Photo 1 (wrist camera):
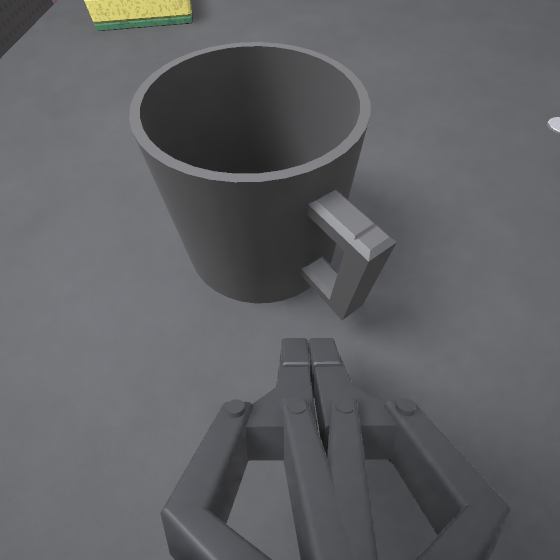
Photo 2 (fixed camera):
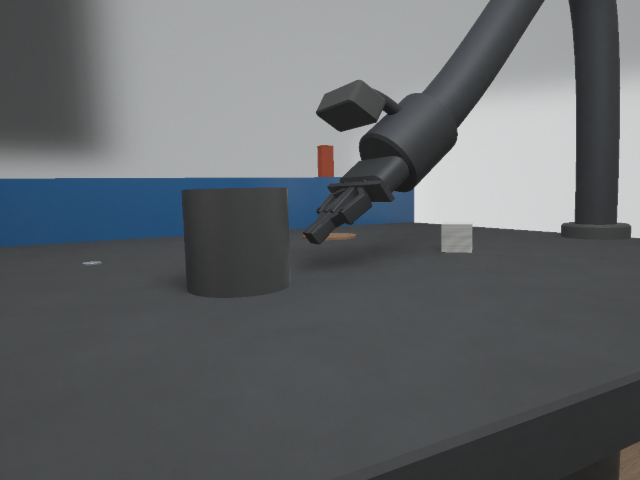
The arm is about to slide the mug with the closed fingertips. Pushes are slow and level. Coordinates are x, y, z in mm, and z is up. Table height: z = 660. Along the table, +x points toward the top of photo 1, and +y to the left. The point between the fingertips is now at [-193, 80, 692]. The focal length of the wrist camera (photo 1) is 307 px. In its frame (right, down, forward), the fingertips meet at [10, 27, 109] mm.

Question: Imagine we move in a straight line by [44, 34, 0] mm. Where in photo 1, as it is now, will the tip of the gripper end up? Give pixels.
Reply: [222, 252]

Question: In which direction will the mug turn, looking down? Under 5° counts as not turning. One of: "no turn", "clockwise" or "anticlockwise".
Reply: clockwise
